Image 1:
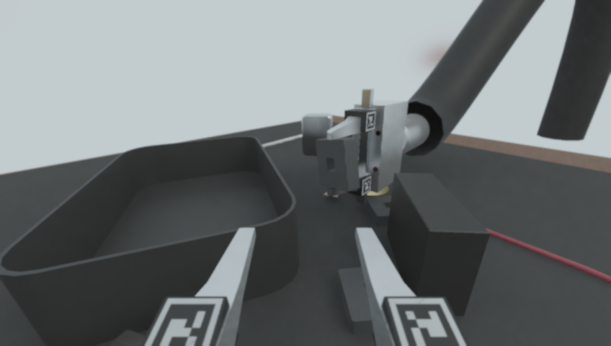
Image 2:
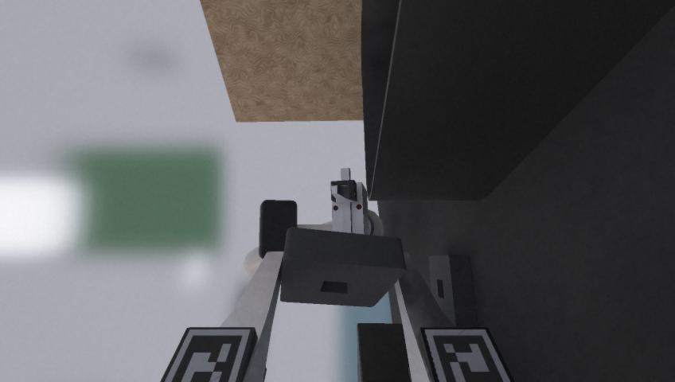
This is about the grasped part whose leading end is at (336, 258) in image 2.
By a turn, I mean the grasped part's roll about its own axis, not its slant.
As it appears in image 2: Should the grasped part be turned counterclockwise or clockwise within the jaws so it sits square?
counterclockwise

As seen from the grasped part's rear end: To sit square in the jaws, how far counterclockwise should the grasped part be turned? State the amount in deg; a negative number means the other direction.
11

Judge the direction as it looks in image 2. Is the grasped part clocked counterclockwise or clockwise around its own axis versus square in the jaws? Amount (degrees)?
clockwise, 11 degrees
